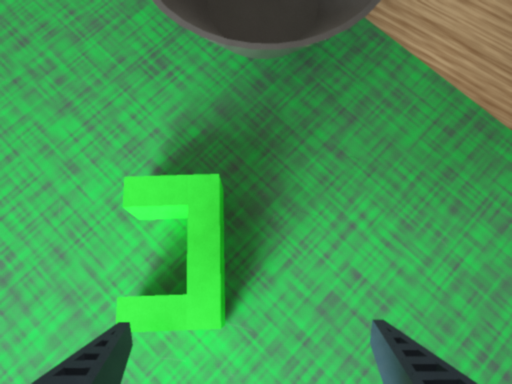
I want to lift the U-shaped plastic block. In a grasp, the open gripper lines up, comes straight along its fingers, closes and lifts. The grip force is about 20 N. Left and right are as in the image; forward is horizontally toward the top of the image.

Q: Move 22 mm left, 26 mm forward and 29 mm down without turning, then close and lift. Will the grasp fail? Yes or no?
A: No

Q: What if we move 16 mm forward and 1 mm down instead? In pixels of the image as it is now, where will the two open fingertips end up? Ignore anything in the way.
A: (135, 290) and (366, 288)

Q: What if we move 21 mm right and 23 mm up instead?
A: (174, 338) and (452, 335)

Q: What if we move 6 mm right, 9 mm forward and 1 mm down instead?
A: (148, 309) and (382, 307)

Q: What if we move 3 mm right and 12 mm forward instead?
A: (140, 302) and (375, 300)
